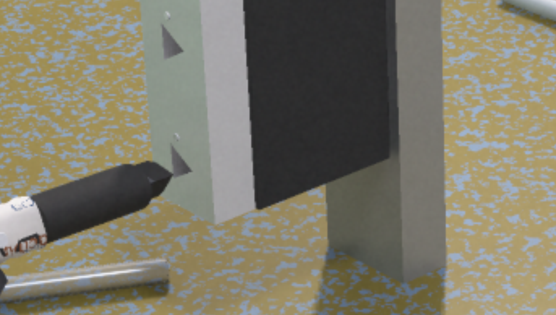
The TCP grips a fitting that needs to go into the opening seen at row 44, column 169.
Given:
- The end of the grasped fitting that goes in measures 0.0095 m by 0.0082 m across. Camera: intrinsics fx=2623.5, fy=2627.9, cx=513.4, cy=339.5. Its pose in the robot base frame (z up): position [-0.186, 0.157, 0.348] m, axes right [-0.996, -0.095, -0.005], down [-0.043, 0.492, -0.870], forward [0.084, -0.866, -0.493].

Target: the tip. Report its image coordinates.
(164, 175)
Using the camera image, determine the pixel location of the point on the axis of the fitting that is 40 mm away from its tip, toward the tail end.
(32, 222)
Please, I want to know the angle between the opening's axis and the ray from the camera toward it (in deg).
58 degrees
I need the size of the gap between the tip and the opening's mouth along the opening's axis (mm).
13.4 mm
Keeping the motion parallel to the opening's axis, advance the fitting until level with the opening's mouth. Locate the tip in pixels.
(206, 159)
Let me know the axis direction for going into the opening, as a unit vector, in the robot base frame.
[-0.66, -0.75, 0.00]
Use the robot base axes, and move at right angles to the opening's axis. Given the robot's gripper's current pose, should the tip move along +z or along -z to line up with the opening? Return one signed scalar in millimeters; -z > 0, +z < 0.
-27.9
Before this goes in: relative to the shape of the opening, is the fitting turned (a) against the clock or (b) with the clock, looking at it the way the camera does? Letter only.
a
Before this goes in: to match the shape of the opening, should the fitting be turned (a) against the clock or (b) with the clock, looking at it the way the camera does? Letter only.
b
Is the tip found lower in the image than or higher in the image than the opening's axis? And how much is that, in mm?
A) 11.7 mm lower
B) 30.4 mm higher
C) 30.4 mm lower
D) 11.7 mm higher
C
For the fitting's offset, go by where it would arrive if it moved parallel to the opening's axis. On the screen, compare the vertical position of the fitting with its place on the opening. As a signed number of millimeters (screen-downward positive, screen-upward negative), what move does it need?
-30.4 mm
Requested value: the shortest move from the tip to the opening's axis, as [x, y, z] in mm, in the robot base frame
[9.3, -8.1, 27.9]
